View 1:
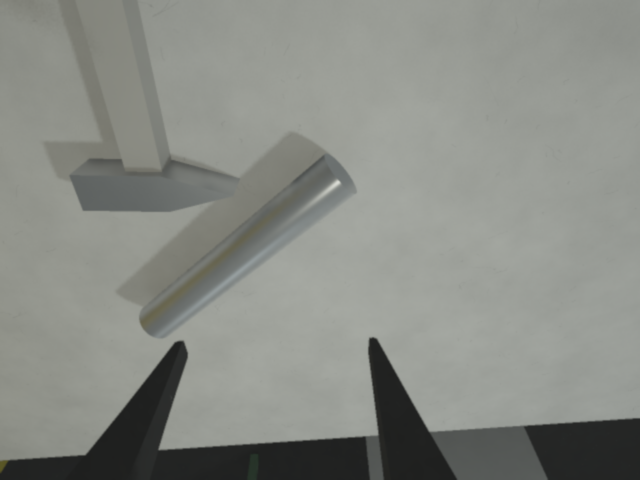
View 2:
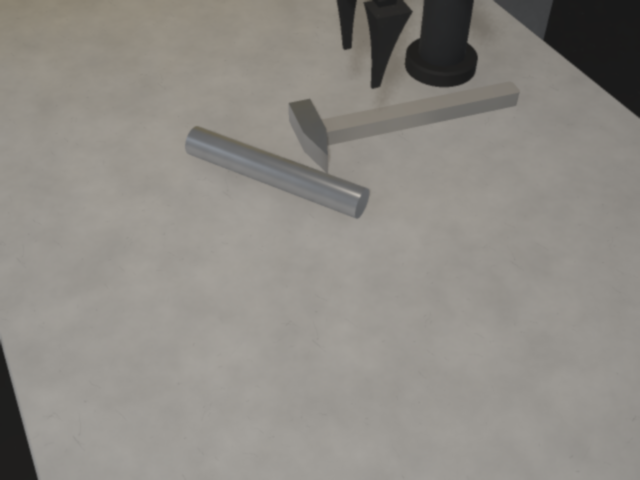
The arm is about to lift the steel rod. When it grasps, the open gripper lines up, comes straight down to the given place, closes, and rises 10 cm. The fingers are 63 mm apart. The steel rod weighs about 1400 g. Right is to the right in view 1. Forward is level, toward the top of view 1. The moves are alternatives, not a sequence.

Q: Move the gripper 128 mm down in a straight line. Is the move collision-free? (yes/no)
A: yes

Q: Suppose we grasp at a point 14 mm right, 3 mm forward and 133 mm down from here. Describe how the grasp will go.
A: It slips out of the fingers as they lift.

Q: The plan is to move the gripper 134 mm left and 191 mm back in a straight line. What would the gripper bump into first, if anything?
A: Nothing
